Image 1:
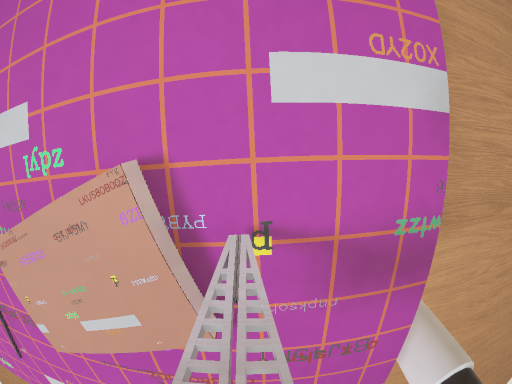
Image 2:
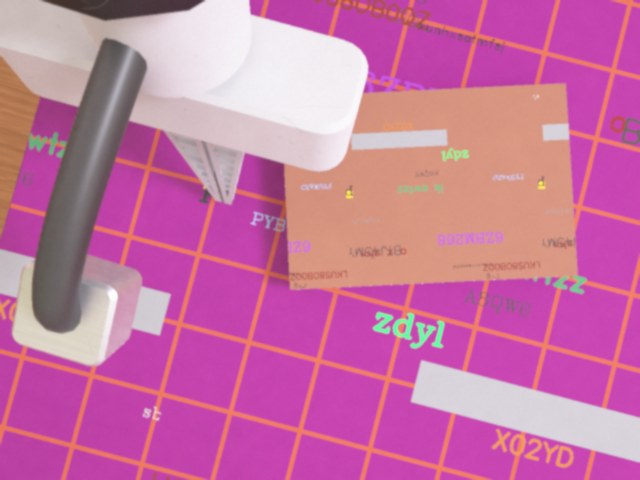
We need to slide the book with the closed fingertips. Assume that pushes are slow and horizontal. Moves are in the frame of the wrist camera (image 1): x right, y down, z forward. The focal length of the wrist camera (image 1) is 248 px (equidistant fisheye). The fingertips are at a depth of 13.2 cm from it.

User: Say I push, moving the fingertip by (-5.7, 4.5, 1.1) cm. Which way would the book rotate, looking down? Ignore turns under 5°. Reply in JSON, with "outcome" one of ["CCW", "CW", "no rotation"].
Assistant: {"outcome": "CW"}
